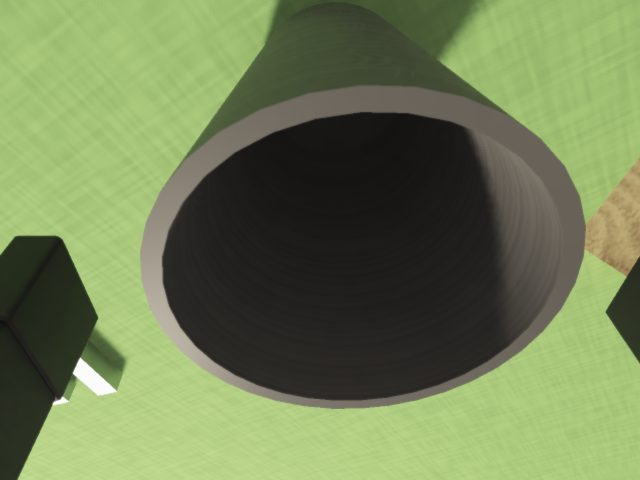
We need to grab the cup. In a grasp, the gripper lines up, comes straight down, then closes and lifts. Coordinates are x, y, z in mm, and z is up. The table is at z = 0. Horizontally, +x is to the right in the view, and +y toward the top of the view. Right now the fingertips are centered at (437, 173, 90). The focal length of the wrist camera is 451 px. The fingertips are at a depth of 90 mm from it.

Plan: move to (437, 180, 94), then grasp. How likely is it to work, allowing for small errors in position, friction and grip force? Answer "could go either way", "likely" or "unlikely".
likely
